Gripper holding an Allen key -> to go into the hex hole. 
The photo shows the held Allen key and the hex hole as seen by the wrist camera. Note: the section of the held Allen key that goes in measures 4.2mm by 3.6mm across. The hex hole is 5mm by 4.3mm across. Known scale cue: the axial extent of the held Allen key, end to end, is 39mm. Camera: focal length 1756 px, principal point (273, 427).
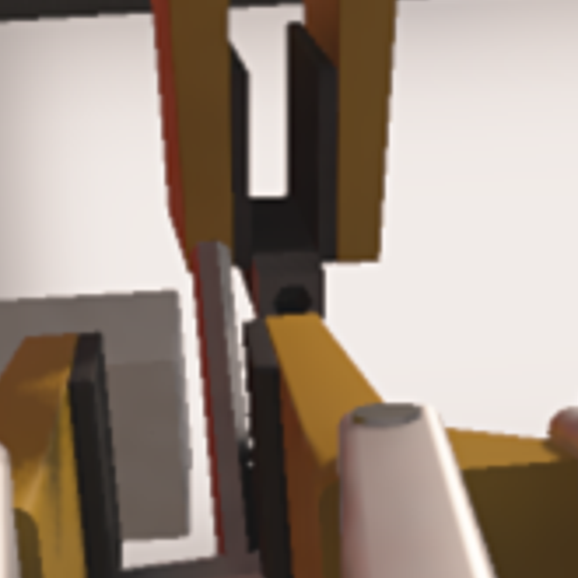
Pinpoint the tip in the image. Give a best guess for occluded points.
(209, 249)

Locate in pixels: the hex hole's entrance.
(292, 302)

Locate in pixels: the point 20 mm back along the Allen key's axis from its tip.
(225, 417)

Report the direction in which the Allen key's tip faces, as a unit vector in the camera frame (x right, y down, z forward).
[-0.10, -0.88, 0.47]

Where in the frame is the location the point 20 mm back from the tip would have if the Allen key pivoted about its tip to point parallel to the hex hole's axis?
(235, 338)

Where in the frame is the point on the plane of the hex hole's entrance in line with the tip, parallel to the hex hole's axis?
(194, 201)

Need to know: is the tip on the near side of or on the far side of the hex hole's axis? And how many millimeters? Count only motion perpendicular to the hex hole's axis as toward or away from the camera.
near side, 15.9 mm

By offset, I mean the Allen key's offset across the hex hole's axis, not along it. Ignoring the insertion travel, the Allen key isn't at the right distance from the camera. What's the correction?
Move it farther from the camera.

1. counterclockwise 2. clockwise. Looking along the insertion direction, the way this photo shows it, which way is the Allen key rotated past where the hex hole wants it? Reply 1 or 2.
1

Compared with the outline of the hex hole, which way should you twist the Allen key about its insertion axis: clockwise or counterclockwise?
Twist it clockwise.

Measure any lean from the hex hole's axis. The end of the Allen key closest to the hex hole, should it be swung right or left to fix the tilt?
It should be swung left.

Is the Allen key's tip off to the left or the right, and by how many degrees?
The right, 11°

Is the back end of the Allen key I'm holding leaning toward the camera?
No.
